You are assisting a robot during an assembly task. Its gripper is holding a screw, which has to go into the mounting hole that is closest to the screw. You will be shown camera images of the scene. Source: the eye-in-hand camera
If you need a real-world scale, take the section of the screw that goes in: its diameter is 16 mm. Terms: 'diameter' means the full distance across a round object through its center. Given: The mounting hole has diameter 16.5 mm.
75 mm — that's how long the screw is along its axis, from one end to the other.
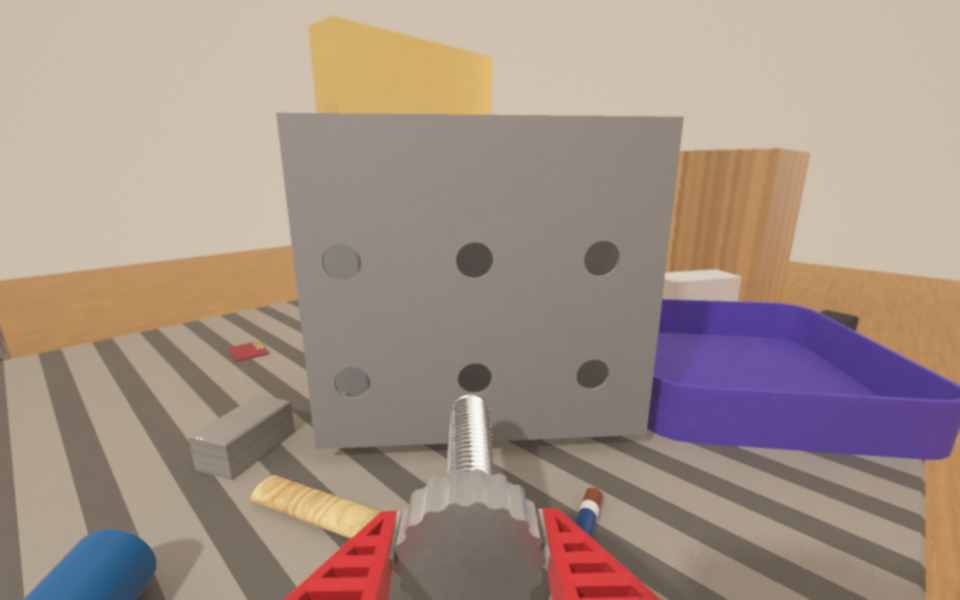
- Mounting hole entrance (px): (475, 379)
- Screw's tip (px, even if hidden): (470, 411)
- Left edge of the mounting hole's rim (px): (457, 381)
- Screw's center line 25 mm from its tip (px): (470, 447)
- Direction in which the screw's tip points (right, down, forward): [-0.02, -0.28, 0.96]
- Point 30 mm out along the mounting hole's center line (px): (479, 411)
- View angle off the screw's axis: 30°
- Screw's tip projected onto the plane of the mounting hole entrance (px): (467, 379)
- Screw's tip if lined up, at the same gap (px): (479, 411)
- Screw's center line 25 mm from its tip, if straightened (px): (474, 447)
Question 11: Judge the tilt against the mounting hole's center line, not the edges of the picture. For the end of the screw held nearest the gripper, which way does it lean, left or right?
left
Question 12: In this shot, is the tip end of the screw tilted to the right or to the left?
It's tilted to the right.
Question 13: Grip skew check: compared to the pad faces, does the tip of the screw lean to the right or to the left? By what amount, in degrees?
0°
